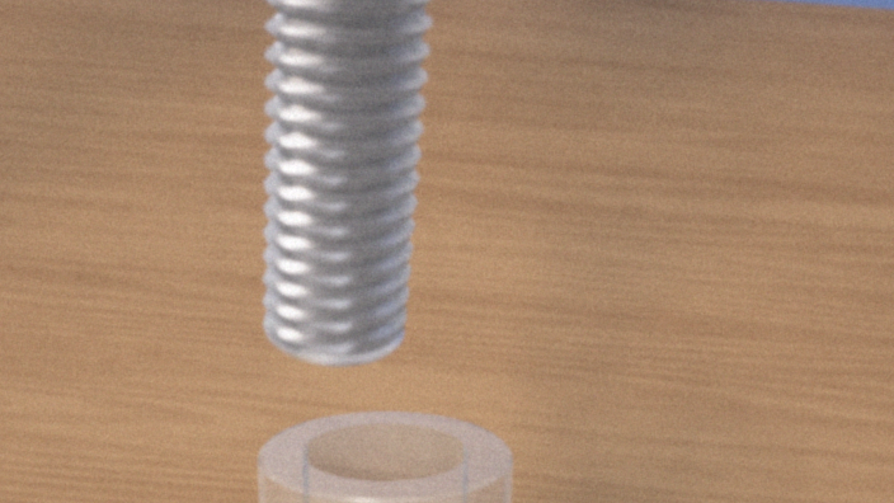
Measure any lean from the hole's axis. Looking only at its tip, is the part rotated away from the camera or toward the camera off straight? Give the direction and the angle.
Away from the camera, 14°
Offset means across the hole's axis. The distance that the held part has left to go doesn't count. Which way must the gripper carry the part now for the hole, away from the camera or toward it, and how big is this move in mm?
Toward the camera, 12.1 mm.
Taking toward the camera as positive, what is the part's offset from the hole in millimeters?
-12.1 mm
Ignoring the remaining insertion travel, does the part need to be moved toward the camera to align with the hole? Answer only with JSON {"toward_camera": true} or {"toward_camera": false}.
{"toward_camera": true}
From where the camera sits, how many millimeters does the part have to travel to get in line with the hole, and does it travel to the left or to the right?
5.3 mm, to the right
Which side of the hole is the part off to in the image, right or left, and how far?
Left, 5.3 mm
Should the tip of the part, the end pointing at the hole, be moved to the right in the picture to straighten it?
Yes
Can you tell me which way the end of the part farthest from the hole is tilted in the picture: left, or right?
Right
